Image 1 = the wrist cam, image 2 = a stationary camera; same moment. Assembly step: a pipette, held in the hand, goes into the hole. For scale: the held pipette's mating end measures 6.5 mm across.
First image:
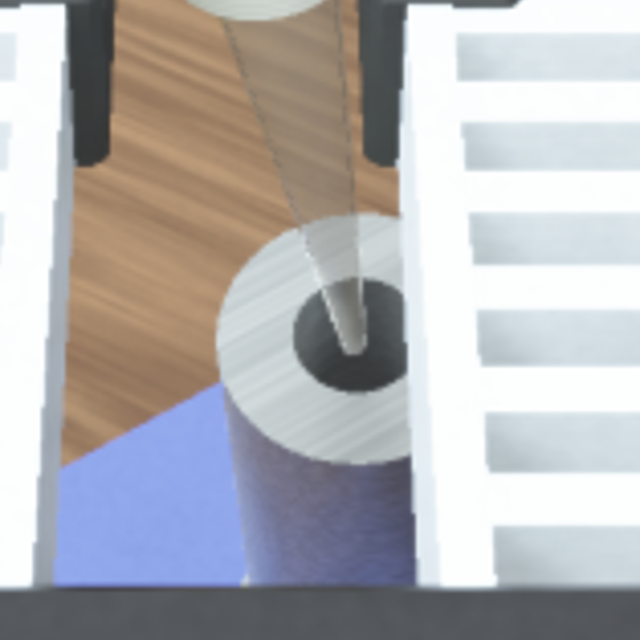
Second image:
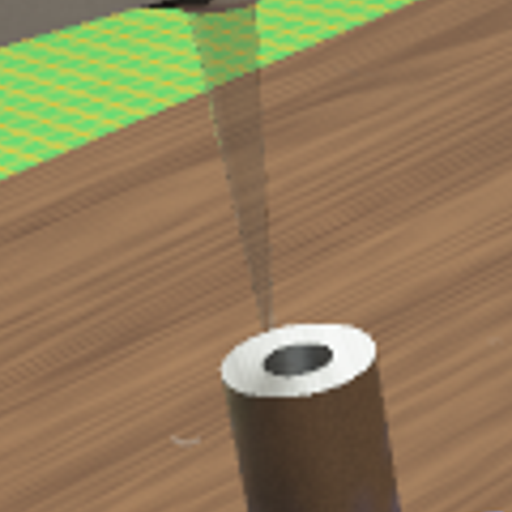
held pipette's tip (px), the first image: [354, 344]
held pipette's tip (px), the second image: [268, 328]
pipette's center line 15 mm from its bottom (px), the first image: [318, 178]
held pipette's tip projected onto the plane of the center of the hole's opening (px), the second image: [273, 358]
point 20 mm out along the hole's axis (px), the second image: [265, 173]
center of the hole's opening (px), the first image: [357, 334]
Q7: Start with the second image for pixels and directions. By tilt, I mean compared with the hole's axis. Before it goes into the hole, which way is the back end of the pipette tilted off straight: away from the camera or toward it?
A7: The back end is tilted 4.1° away from the camera.
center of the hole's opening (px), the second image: [298, 359]
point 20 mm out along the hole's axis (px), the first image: [340, 110]
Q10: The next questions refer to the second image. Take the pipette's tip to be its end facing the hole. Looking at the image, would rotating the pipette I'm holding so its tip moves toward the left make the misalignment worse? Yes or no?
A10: Yes
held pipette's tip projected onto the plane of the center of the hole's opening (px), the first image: [357, 377]
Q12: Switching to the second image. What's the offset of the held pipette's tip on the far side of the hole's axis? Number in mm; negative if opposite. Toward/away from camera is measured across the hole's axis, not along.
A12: 1.2
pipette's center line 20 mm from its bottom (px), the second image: [240, 135]
